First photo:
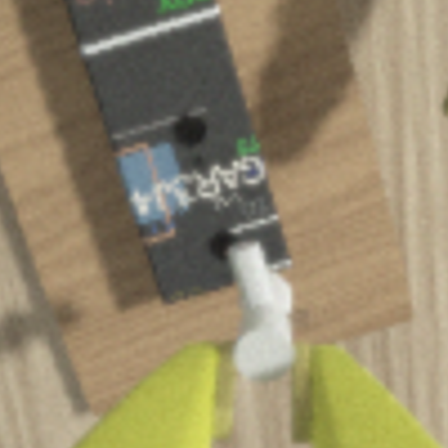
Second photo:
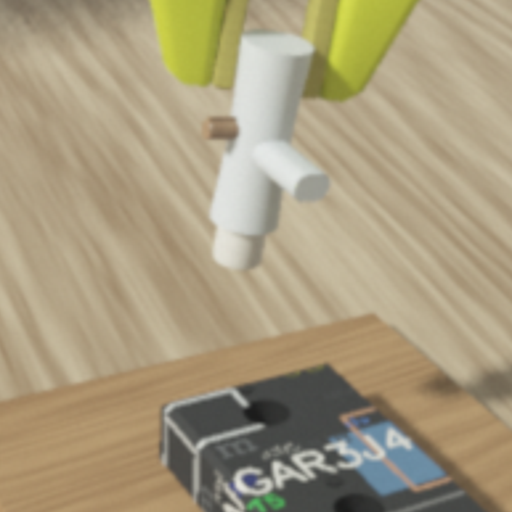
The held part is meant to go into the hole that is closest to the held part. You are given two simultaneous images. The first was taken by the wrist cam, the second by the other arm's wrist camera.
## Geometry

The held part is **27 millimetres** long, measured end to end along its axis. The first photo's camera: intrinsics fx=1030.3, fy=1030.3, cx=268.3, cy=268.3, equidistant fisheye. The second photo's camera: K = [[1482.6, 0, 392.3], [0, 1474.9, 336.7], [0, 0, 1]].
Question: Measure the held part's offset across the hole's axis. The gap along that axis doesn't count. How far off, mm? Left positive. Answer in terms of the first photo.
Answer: -4.6 mm

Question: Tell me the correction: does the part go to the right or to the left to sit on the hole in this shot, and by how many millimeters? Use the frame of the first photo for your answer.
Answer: To the left, 4.6 millimeters

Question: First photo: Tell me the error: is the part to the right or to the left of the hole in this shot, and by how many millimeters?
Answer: To the right, 4.6 millimeters

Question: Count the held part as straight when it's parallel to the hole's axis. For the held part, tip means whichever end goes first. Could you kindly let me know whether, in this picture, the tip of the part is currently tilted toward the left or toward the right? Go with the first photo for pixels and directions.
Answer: The tip is tilted toward the right.
